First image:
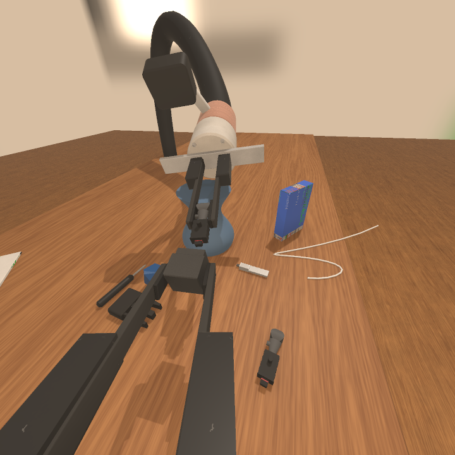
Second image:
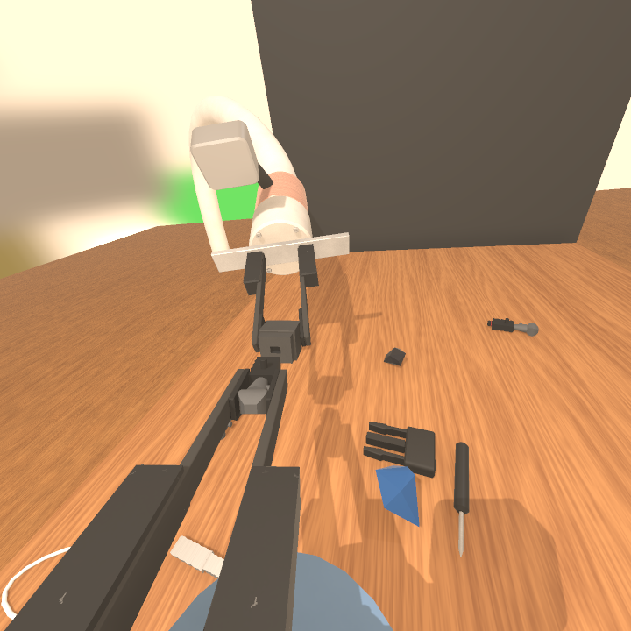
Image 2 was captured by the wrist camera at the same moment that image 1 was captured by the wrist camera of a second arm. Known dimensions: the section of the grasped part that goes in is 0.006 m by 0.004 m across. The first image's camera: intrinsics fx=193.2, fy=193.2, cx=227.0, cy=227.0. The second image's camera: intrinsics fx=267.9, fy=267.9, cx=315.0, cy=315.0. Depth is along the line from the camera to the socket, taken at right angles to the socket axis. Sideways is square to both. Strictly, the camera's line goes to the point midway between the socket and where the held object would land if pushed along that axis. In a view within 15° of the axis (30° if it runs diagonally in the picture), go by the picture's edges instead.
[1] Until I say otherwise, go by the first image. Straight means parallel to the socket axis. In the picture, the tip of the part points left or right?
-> right
